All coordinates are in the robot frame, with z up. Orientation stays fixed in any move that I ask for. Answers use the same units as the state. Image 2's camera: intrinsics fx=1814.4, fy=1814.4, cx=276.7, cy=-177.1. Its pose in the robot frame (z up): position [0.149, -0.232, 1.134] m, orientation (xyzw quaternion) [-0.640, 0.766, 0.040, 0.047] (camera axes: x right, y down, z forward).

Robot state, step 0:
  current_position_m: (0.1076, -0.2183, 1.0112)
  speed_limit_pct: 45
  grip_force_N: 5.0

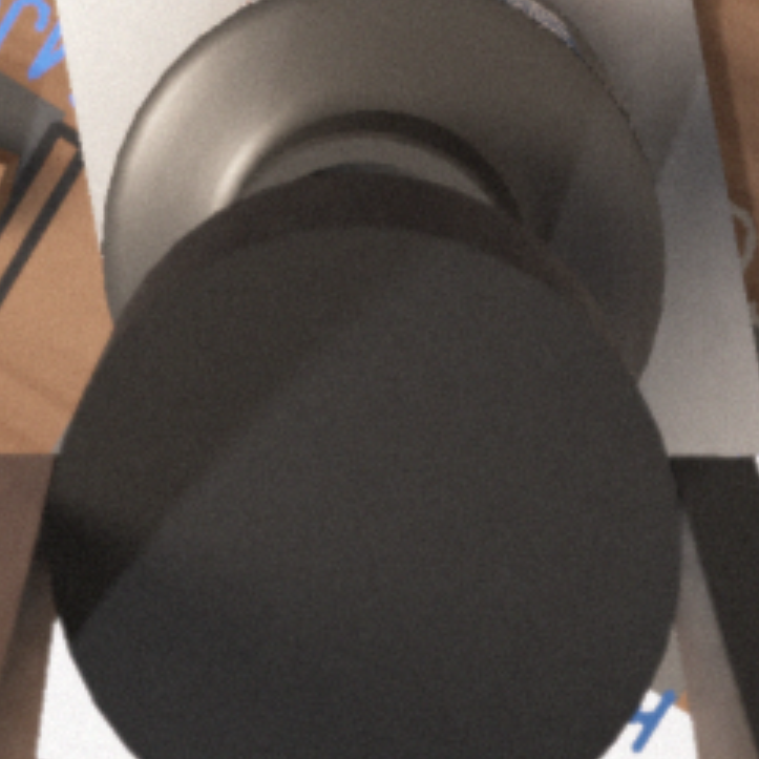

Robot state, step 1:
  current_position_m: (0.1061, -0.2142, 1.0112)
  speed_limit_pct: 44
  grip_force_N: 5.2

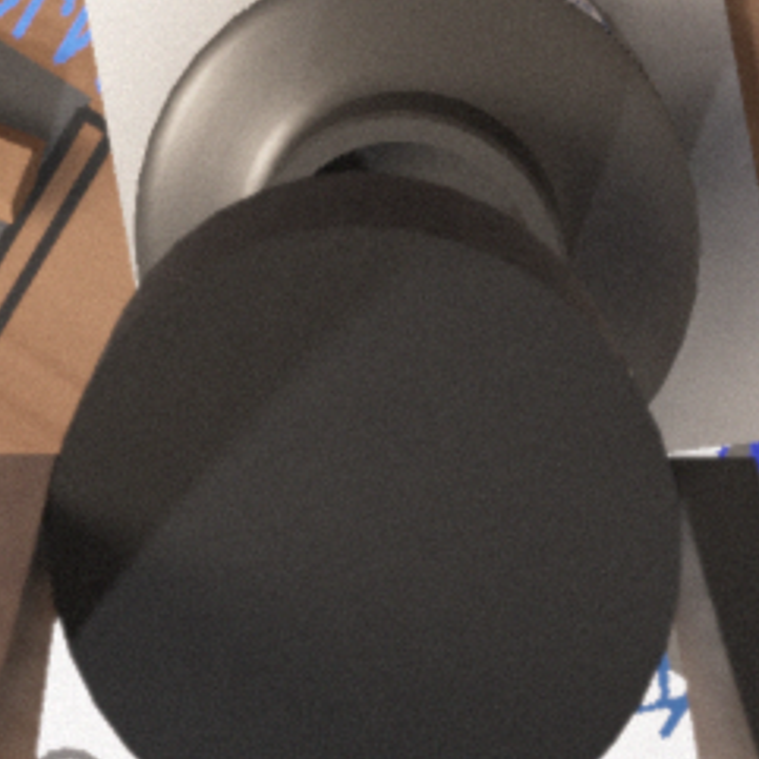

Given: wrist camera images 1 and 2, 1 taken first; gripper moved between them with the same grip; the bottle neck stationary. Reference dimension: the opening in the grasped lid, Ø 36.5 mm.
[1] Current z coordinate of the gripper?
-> 1.0112
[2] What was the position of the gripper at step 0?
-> (0.1076, -0.2183, 1.0112)
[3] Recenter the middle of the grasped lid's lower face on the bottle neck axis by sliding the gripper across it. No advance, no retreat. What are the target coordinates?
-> (0.1049, -0.2140, 1.0112)
